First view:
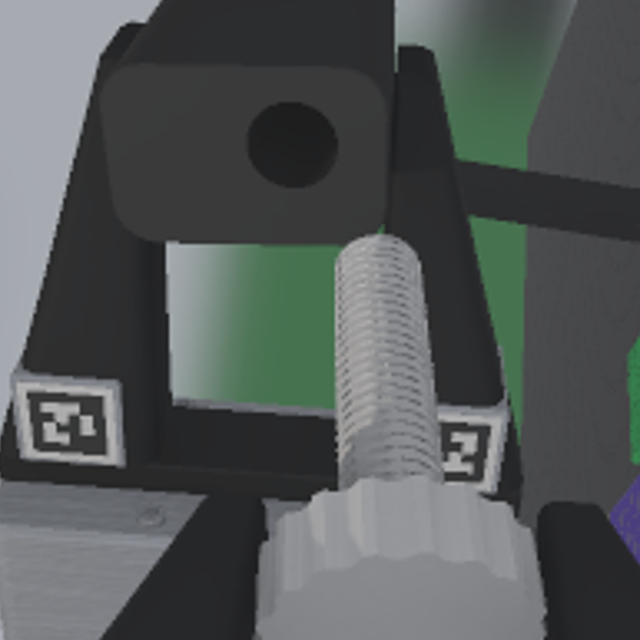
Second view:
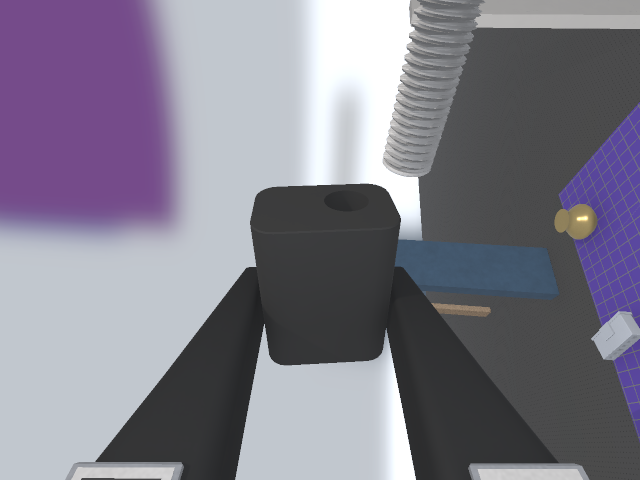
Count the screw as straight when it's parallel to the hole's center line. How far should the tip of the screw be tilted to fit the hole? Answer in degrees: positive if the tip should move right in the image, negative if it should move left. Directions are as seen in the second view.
+6°
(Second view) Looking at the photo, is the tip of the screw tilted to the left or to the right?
To the left.
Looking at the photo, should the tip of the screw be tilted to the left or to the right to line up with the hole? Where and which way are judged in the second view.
To the right.
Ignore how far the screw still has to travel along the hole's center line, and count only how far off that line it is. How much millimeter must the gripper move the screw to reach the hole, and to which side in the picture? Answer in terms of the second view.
12 mm to the left
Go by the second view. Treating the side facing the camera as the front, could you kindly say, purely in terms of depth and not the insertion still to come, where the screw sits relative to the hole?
In front of it
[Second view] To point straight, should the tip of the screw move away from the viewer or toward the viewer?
toward
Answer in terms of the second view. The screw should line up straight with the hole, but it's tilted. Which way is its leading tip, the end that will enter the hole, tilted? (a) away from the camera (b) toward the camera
a
